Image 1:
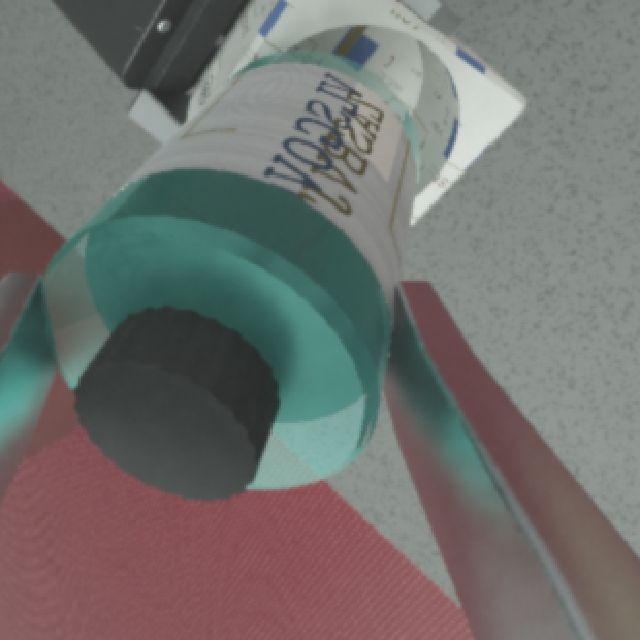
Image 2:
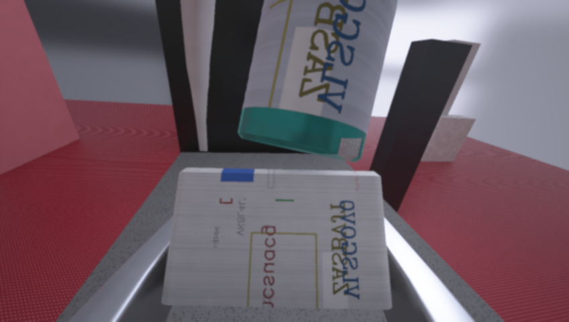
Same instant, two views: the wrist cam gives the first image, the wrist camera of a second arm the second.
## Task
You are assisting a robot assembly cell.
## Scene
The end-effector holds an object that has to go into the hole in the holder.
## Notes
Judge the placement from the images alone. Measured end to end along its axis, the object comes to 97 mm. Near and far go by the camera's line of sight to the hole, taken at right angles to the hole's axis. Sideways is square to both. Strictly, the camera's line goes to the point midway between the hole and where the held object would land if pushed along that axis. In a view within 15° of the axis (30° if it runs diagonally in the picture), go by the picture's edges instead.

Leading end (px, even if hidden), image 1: (308, 154)
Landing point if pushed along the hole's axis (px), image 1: (303, 132)

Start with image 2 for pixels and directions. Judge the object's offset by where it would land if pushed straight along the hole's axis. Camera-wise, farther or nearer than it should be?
Nearer
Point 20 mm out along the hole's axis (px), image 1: (362, 163)
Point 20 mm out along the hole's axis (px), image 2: (282, 146)
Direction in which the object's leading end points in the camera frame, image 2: [-0.21, 0.98, 0.05]
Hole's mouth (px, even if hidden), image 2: (281, 181)

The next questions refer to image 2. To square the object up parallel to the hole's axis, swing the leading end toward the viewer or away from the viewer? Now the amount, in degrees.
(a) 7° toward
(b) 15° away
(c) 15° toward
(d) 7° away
c

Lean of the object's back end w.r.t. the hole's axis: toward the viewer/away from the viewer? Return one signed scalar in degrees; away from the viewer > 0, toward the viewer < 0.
-15
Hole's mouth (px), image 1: (350, 133)
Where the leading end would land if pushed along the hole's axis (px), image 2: (297, 178)
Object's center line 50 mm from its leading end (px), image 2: (318, 51)
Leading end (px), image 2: (297, 150)
